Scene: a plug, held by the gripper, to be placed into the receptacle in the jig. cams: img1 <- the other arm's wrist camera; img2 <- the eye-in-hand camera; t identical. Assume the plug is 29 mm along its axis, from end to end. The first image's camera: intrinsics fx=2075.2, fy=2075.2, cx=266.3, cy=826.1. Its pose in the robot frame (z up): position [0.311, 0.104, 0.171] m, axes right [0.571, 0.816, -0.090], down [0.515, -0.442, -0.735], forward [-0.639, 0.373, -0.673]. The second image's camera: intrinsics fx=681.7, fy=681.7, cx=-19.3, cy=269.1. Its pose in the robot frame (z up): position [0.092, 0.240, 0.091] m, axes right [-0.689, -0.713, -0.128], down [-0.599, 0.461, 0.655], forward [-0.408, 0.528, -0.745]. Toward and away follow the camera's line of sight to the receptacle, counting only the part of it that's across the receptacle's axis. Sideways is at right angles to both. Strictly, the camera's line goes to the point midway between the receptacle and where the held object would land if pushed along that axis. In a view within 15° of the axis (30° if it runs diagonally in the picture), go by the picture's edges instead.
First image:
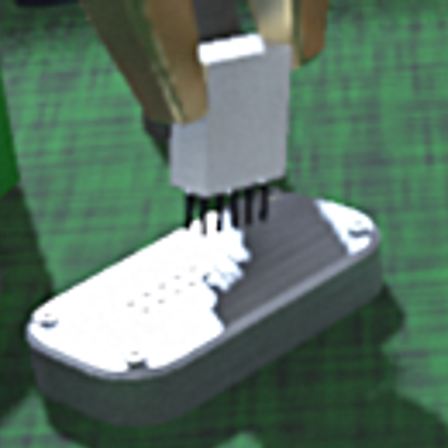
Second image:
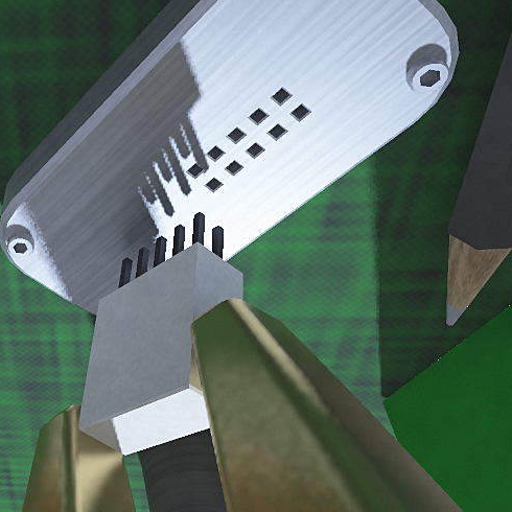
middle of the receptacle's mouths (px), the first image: (169,289)
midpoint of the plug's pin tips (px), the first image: (226,226)
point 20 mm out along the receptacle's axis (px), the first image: (153,172)
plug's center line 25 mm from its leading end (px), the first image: (232,71)
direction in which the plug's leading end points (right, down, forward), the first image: [-0.05, 0.83, 0.56]
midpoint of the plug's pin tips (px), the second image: (170,245)
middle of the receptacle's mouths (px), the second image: (245,143)
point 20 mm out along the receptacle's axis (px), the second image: (275,238)
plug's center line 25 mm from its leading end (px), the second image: (156,398)
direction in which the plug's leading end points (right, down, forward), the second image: [0.24, -0.76, 0.61]
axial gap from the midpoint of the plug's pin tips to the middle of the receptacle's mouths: 3.1 mm
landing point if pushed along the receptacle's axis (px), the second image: (168,231)
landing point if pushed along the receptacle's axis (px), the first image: (228,243)

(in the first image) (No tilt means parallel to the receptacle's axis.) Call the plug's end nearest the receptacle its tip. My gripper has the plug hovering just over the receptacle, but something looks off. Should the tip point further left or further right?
Further right.

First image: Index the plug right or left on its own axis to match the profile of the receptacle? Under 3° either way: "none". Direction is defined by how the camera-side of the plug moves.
none

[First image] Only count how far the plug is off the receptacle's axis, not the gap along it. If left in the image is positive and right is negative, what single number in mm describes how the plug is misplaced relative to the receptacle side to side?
-10.5 mm

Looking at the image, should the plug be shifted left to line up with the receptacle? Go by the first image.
Yes

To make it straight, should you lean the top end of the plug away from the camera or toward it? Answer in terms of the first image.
toward

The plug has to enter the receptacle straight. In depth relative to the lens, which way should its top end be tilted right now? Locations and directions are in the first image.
Toward the lens

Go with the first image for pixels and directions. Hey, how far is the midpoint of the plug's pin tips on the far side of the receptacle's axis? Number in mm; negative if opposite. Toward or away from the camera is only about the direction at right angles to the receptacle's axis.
13.2

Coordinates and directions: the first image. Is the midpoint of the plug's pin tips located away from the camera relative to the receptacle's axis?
yes

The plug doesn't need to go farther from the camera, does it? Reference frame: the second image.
No, it doesn't.

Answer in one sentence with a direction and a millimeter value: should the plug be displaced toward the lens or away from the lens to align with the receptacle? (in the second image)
It should be displaced 11.8 mm toward the lens.
